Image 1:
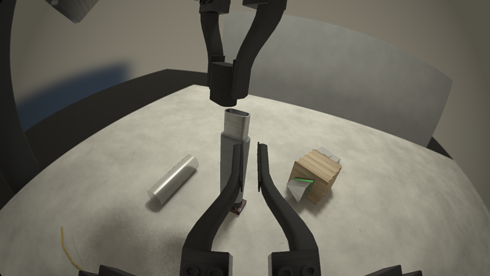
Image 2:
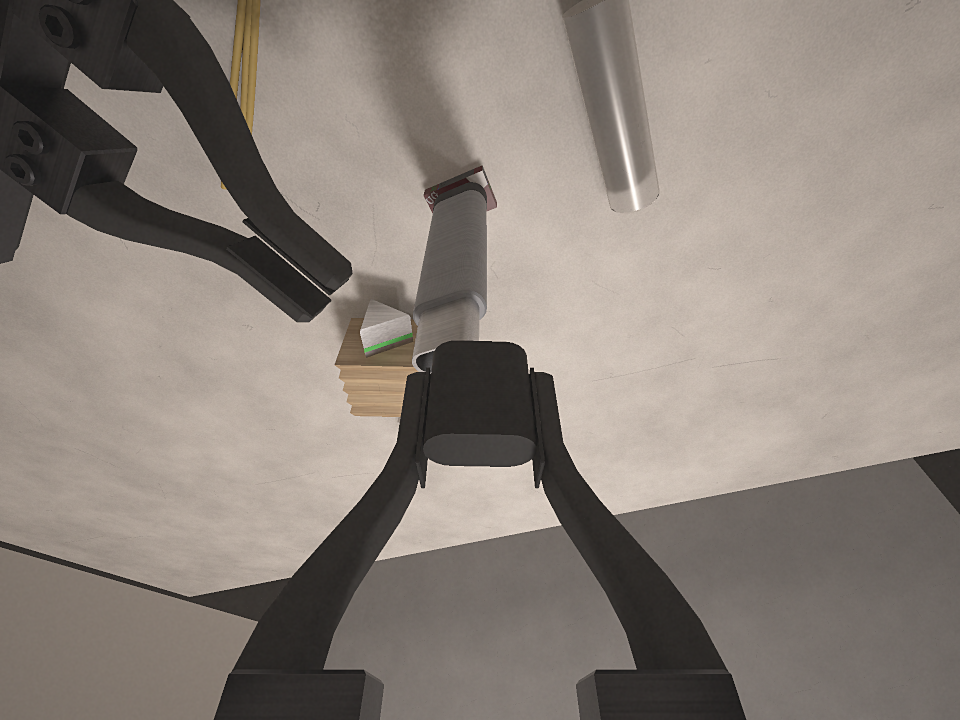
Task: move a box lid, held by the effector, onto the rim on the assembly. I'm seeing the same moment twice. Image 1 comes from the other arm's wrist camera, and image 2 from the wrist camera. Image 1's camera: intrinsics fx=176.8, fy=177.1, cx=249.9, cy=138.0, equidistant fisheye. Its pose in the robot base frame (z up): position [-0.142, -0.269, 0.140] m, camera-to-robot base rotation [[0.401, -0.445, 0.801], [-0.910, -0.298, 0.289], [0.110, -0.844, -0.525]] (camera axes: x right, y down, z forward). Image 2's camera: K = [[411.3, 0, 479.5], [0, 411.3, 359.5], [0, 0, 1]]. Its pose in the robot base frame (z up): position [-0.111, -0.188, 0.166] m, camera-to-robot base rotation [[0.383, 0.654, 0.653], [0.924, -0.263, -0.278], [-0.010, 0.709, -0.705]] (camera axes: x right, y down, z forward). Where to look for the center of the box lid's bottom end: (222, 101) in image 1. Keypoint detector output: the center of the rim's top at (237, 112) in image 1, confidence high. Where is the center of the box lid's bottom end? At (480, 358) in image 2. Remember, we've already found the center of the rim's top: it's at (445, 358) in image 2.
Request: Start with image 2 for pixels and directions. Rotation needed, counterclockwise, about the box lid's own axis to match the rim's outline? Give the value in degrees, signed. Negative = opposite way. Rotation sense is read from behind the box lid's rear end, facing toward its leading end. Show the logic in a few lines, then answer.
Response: Across its leading end, its midline runs from (433, 357) to (526, 359)
Matched to the rim, that would run from (438, 370) to (524, 345)
So it's rolled about 25° clockwise
Answer: 25
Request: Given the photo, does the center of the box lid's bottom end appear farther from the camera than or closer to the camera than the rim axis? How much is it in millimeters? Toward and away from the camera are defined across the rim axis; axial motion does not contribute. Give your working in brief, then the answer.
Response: Image 2: leading end at (480, 358), rim at (445, 358)
Image 1: leading end at (222, 101), rim at (237, 112)
Let g be the gap along the axis, d the offset away from image 2's camera, and s the offset to the right in image 2
s ≈ 8.3 mm
In image 2 it looks -0.8 mm out along the axis: 0.71 g + 0.7 d - 0.04 s = -0.8
In image 1 it looks -10.0 mm across the axis (right is positive): 0.79 d - 0.61 s = -10.0
Solving: g = 5.5 mm, d = -6.2 mm
Answer: closer, 6.2 mm
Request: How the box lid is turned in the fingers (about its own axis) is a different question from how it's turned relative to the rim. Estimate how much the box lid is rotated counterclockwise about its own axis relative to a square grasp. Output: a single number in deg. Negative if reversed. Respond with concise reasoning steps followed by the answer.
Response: Across its leading end, its midline runs from (433, 357) to (526, 359)
Square in the fingers, that would run from (433, 358) to (526, 358)
So it's rolled about 2° clockwise
Answer: -2
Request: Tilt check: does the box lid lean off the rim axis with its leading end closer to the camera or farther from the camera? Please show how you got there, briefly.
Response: If it were straight, the box lid would be seen about 45° from end-on
It's seen about 47° from end-on
Its rear end leans 47 - 45 = 2° farther from the camera, so its leading end points closer to the camera
Answer: closer
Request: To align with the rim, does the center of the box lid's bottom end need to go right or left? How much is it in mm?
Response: left, 8.3 mm
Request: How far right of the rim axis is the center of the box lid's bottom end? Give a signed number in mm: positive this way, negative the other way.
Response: 8.3
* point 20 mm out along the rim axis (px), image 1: (240, 81)
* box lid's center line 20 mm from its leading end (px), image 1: (225, 70)
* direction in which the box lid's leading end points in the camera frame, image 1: [-0.13, 0.86, 0.50]
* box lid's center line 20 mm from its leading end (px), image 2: (480, 432)
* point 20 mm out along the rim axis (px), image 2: (438, 424)
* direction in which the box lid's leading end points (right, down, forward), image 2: [0.00, -0.73, 0.68]
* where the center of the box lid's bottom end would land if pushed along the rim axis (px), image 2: (480, 342)
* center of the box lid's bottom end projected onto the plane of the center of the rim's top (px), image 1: (222, 109)
